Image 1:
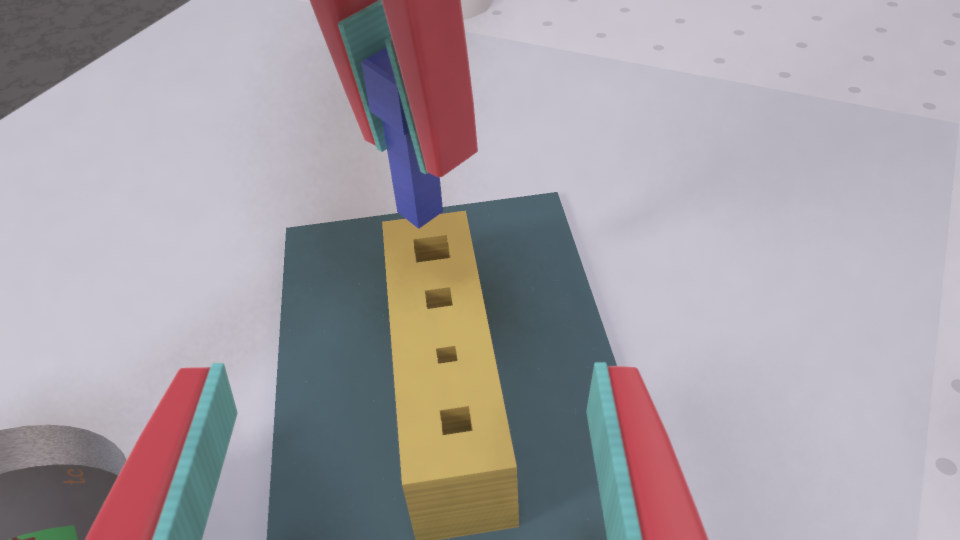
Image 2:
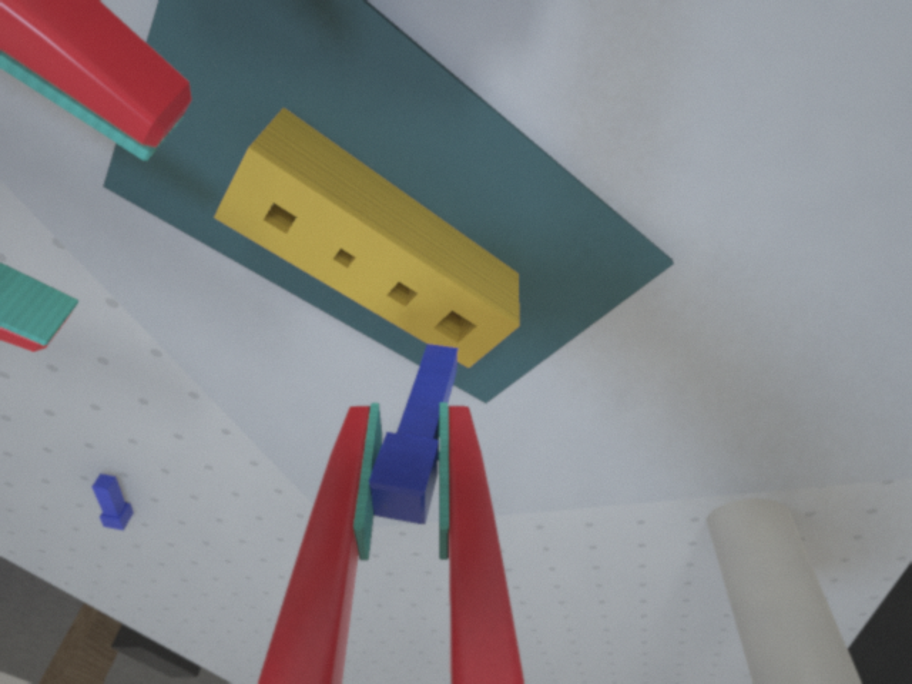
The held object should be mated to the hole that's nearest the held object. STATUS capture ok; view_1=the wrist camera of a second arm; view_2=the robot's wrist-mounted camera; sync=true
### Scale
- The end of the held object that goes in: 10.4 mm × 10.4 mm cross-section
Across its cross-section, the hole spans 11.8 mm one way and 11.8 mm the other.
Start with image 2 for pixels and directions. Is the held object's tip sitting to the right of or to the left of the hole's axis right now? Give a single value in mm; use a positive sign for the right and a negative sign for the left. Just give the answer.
-3.1
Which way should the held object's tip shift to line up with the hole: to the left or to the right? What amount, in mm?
3.1 mm right
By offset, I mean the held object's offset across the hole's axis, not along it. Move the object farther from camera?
Yes
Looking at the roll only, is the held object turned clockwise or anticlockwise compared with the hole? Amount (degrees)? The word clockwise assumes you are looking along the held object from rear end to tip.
36° anticlockwise
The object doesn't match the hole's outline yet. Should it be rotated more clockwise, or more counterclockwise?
It should be rotated more clockwise.
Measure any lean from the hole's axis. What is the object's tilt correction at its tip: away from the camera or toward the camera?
The tip needs 3° toward the camera.
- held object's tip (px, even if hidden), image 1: (420, 212)
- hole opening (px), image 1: (431, 248)
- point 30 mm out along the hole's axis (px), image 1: (422, 178)
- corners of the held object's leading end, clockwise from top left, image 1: (399, 213), (421, 197), (441, 212), (419, 228)
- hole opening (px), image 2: (455, 327)
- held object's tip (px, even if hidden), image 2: (442, 356)
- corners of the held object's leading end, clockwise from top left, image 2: (428, 343), (456, 347), (455, 369), (428, 365)
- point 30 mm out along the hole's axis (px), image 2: (447, 387)
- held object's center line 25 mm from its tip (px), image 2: (426, 410)
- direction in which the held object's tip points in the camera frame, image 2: [0.18, -0.62, 0.76]
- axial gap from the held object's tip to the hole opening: 20.4 mm
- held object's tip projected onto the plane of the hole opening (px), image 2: (447, 317)
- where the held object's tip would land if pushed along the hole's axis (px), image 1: (426, 259)
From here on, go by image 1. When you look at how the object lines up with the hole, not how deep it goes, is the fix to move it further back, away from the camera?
Yes
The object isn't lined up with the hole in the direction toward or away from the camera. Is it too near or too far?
Too near
